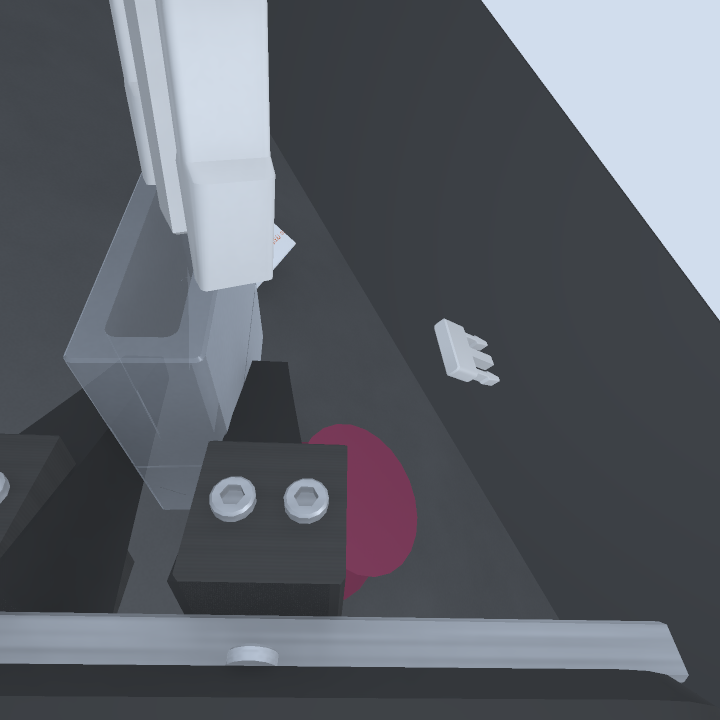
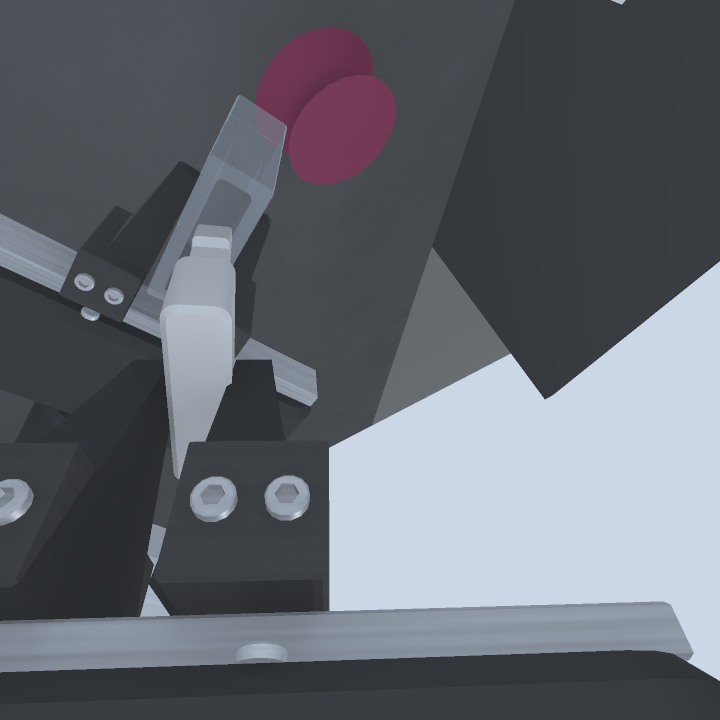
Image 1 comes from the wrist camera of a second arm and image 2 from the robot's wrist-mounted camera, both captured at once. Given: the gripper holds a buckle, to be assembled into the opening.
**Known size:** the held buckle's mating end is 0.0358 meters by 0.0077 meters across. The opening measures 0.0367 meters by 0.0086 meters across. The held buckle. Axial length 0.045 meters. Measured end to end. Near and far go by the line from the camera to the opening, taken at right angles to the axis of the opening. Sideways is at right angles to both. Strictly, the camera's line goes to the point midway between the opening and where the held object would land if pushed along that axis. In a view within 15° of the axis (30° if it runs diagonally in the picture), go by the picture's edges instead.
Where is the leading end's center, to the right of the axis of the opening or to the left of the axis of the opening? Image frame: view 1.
Right
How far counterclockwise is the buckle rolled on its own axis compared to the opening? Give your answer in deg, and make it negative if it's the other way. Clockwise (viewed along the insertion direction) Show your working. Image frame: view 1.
Across its leading end, its midline runs from [166, 224] to [229, 216]
Matched to the opening, that would run from [166, 218] to [230, 222]
So it's rolled about 25° counterclockwise
Answer: 25
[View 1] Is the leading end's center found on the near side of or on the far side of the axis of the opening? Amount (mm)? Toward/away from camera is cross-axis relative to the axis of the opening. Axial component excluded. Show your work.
View 1: leading end at [198, 220], opening at [169, 239]
View 2: leading end at [215, 288], opening at [205, 246]
Let g be the gap along the axis, d the offset away from view 1's camera, and s the offset to the right in view 1
s ≈ 4.2 mm
In view 1 it looks 1.6 mm out along the axis: 0.81 g + 0.59 d - 0.02 s = 1.6
In view 2 it looks 8.5 mm out along the axis: 0.56 g - 0.81 d - 0.18 s = 8.5
Solving: g = 6.9 mm, d = -6.6 mm
Answer: Near side, 6.6 mm
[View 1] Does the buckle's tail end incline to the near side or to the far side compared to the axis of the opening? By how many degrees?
Far side, 10°
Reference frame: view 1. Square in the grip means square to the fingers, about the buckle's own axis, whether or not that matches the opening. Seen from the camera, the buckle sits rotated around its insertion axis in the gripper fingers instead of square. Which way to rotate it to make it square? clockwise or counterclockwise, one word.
counterclockwise
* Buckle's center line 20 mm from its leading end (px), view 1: [174, 26]
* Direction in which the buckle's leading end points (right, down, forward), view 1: [-0.10, 0.76, 0.65]
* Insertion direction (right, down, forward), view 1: [-0.07, 0.62, 0.78]
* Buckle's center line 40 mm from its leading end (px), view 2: [201, 391]
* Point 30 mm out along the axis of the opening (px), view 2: [176, 324]
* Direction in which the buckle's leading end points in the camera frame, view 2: [-0.18, -0.58, 0.79]
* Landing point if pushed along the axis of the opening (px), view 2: [220, 272]
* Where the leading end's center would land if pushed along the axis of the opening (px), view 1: [208, 263]
